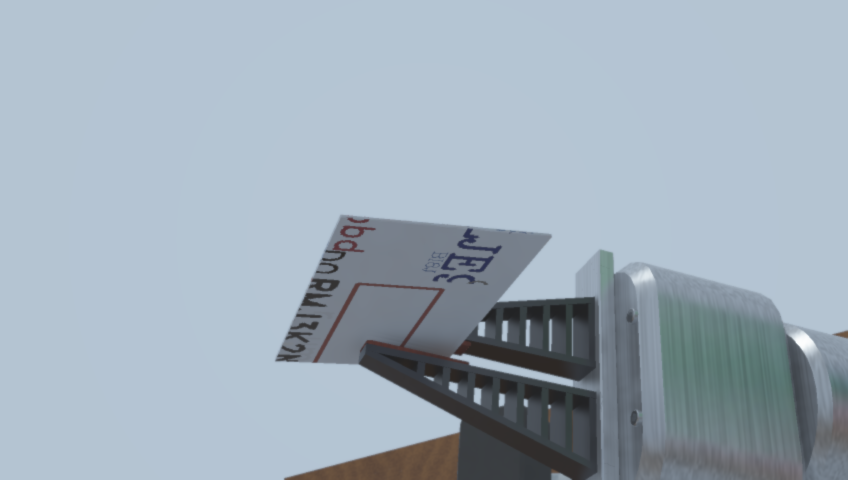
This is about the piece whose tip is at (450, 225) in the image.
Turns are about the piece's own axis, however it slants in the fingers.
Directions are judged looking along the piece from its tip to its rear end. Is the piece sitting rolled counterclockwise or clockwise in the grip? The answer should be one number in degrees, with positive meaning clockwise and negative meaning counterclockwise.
-10

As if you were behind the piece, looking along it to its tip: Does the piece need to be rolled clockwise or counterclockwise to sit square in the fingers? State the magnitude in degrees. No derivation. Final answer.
10° counterclockwise

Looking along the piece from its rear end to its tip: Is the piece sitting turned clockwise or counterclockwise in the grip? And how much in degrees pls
10° clockwise
